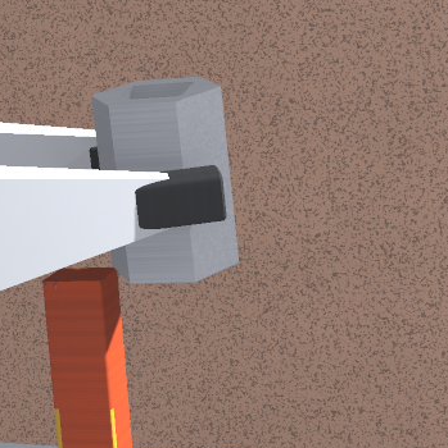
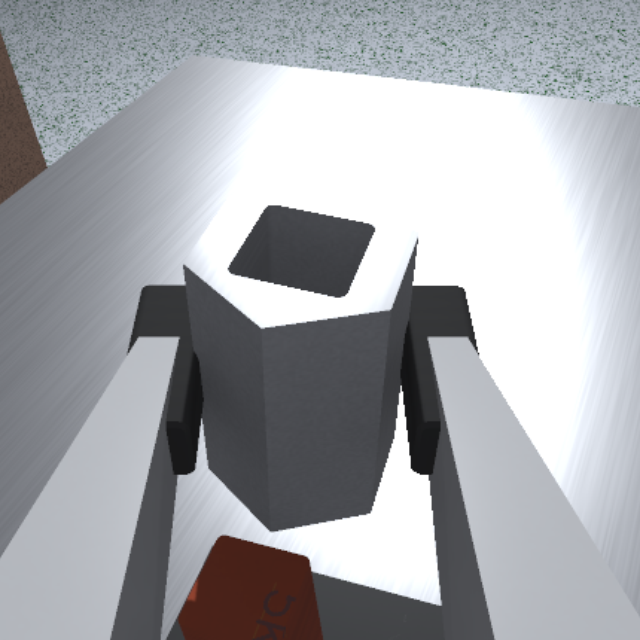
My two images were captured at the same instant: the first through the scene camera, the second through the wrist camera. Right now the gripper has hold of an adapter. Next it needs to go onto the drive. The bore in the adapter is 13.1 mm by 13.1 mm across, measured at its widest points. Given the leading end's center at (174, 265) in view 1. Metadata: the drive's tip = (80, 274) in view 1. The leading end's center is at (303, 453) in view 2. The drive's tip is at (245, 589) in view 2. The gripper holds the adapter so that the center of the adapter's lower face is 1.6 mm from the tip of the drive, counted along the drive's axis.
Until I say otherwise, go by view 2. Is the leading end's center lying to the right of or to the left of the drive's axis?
Right
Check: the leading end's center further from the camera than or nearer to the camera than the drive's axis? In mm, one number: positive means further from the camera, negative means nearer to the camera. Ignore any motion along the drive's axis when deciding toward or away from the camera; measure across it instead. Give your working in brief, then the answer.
View 2: leading end at (303, 453), drive at (245, 589)
View 1: leading end at (174, 265), drive at (80, 274)
Let g be the gap along the axis, d the offset away from view 2's camera, and s the offset to the right in view 2
s ≈ 10.8 mm
In view 2 it looks 14.5 mm out along the axis: 0.53 g + 0.84 d - 0.08 s = 14.5
In view 1 it looks 0.2 mm out along the axis: 0.98 g + 0.05 d - 0.2 s = 0.2
Solving: g = 1.5 mm, d = 17.3 mm
Answer: 17.3
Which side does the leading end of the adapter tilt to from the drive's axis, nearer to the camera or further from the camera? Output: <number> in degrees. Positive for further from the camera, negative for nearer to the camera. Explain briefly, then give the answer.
If it were straight, the adapter would be seen about 40° from end-on
It's seen about 37° from end-on
Its top leans 40 - 37 = 3° nearer to the camera, so its leading end points further from the camera
Answer: 3
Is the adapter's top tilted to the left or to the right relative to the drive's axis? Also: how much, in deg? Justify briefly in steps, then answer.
Leading end at (303, 453)
30 mm back along its center line: (303, 290)
If it were straight, that would be at (276, 284)
The difference has a component of 24.6 px to the right
At about 8.76 px/mm, that's 24.6 / 8.76 = 2.8 mm
Its top leans asin(2.8 / 30) = 5° that way, so its leading end points to the left
Answer: Right, 5°
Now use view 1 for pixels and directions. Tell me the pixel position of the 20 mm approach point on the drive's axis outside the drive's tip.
(71, 179)
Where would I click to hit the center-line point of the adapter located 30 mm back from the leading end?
(158, 121)
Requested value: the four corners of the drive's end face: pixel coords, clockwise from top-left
(41, 281), (60, 268), (118, 267), (100, 280)
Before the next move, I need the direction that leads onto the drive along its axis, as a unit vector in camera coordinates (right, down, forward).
[0.09, 0.99, 0.13]
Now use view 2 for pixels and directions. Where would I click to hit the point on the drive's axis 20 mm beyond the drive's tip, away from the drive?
(217, 487)
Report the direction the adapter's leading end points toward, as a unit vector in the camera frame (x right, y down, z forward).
[-0.01, 0.75, 0.66]
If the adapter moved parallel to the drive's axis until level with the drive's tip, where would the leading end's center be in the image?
(304, 460)
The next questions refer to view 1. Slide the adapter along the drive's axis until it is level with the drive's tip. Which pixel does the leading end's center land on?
(175, 273)
